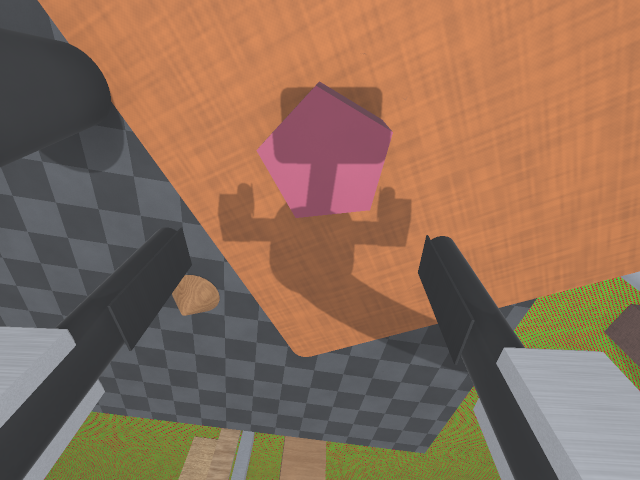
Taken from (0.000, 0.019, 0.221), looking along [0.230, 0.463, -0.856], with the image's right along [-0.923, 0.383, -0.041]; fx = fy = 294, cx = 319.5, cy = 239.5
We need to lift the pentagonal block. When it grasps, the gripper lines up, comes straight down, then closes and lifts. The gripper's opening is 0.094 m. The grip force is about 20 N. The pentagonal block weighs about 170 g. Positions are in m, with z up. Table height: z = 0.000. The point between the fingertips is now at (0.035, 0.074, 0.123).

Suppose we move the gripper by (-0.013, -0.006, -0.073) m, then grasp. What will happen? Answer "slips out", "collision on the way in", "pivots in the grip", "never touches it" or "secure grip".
never touches it

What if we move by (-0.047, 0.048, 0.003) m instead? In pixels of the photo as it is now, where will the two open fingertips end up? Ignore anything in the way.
(338, 304) and (558, 312)

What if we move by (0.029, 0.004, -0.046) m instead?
(183, 224) and (349, 229)

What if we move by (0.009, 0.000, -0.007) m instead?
(177, 244) and (396, 251)

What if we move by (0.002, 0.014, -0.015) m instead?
(216, 254) and (416, 261)
